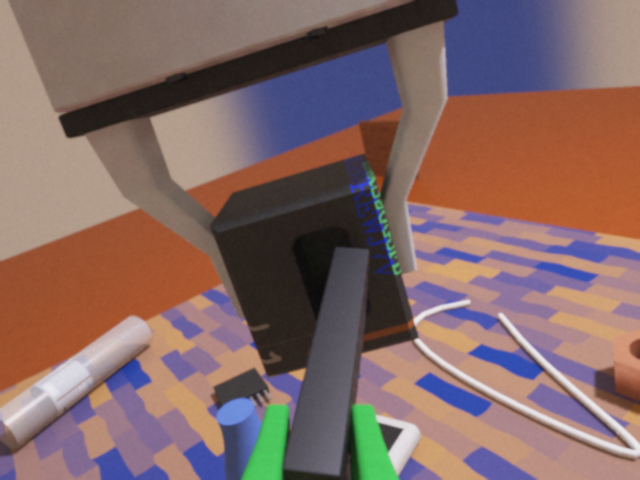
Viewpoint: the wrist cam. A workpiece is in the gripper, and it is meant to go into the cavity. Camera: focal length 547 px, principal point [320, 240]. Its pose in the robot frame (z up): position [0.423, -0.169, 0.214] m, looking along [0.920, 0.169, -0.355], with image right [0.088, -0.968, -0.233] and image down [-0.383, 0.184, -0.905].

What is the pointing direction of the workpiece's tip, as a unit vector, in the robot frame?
[0.99, -0.07, 0.07]
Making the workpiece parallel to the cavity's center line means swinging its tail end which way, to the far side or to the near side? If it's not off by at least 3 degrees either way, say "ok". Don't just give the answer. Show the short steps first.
If it were straight, the workpiece would be seen about 23° from end-on
It's seen about 32° from end-on
Its tail end leans 32 - 23 = 9° to the far side, so its tip points to the near side
So: near side
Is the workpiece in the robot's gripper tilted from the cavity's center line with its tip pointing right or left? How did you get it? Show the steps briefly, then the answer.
Tip at [350, 283]
50 mm back along its center line: [321, 454]
If it were straight, that would be at [366, 414]
The difference has a component of 48.2 px left
At about 6.6 px/mm, that's 48.2 / 6.6 = 7.3 mm
Its tail end leans asin(7.3 / 50) = 8° that way, so its tip points right
So: right
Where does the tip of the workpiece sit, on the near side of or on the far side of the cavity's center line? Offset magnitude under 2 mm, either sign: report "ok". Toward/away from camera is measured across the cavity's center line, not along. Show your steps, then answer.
Tip at [350, 283], cavity at [331, 279]
Gap along the axis ≈ 5.7 mm
Pushed straight in, it lands at [349, 274]
Its miss has a component of 3.7 px to the near side
Scale that way ≈ 3.79 px/mm
Offset = 3.7 / 3.79 = 1.0 mm
So: ok
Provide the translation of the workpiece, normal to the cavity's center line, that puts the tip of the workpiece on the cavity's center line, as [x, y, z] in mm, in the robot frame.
[-0.5, 4.6, -0.3]
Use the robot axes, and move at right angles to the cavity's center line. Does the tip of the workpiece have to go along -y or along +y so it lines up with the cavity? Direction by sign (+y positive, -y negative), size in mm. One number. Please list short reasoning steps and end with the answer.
Move right ≈ -4.5 mm, along [0.09, -0.98, -0.15]
Move to the far side ≈ 1.0 mm, along [-0.07, 0.15, -0.99]
y: -4.5 × -0.98 + 1.0 × 0.15 = 4.6 mm
So: +4.6
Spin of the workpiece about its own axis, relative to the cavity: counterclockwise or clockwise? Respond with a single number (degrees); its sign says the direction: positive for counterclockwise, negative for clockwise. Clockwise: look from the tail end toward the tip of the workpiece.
-18
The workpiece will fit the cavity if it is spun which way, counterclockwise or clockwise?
counterclockwise
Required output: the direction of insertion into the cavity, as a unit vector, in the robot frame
[0.99, 0.10, -0.06]
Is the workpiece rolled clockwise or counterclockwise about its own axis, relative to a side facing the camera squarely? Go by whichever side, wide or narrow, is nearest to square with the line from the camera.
counterclockwise
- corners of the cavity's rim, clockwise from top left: [288, 240], [344, 224], [372, 316], [319, 330]
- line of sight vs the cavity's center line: 22 degrees
